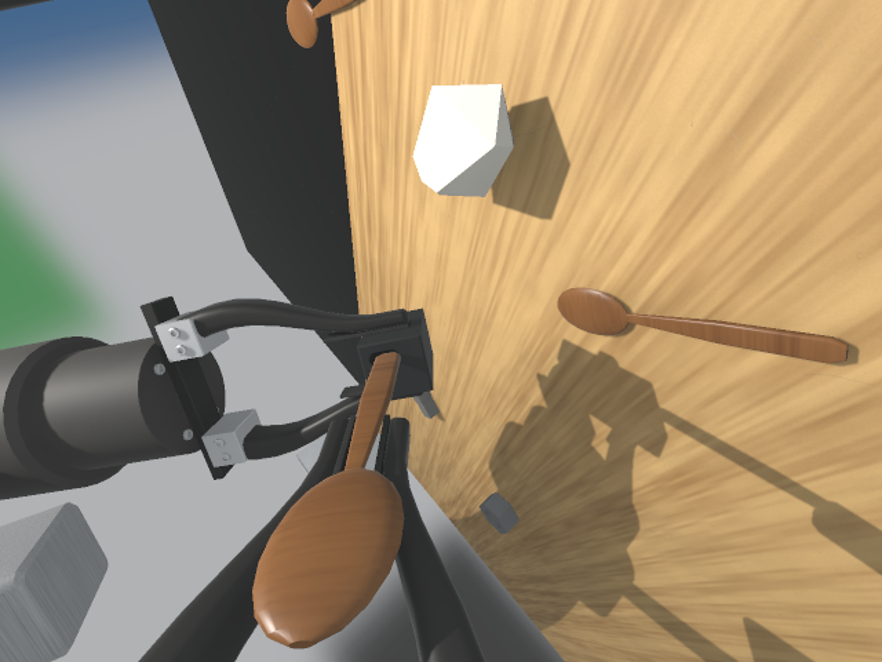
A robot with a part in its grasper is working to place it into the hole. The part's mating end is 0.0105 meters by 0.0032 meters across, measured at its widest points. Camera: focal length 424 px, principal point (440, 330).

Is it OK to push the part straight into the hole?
Not yet. Roll the part 2° anticlockwise, as seen from its tail end. Shift the part 1.8 mm to the left and 2.2 mm away from the viewer. Then guide it straight in.
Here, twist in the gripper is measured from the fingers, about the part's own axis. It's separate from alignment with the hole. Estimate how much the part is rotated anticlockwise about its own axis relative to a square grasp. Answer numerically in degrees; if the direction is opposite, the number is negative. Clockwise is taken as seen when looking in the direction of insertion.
8
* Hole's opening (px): (383, 357)
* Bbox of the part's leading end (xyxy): [381, 351, 396, 357]
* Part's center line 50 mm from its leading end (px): (370, 415)
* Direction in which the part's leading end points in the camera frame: [0.00, -0.31, 0.95]
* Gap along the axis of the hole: 0.8 mm
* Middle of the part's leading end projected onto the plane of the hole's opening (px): (389, 354)
